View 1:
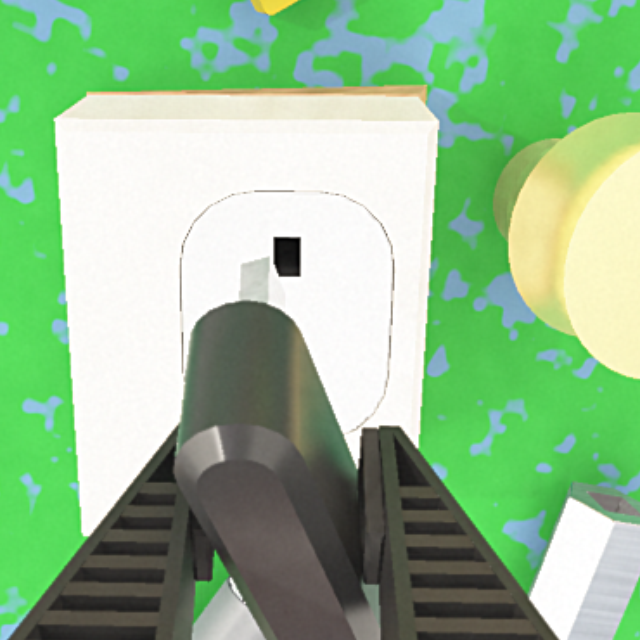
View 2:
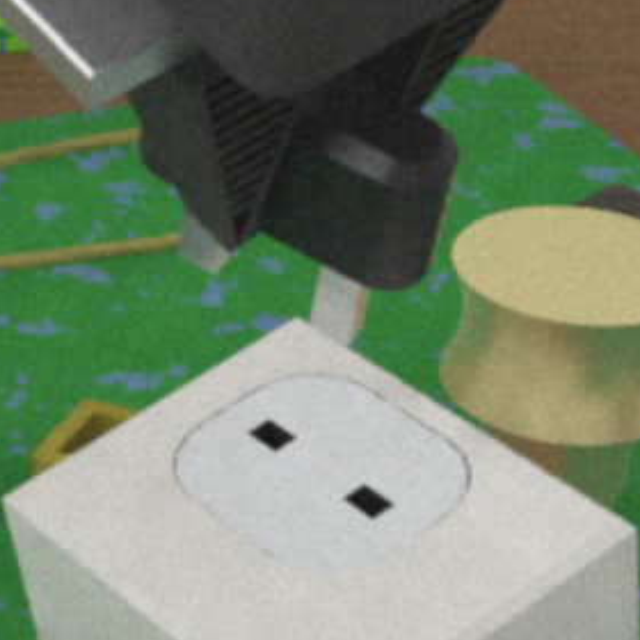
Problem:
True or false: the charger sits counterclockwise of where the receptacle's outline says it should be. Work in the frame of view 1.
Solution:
True.
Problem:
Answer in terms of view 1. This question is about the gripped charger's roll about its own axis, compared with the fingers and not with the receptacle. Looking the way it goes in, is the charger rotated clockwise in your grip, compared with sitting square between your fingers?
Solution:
No
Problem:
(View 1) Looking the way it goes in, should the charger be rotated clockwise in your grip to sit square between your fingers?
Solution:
Yes
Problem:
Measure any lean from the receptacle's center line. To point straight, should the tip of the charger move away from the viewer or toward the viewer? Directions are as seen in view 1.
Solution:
away
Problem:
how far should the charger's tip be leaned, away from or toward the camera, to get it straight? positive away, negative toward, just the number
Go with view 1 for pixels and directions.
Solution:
+19°
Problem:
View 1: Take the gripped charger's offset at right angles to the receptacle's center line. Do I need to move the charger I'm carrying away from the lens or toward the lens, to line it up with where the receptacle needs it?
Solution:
I need to move it away from the lens.
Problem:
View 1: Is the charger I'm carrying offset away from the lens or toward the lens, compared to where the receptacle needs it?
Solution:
It's offset toward the lens.
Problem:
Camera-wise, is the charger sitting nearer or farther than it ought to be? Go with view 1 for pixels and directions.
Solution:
nearer
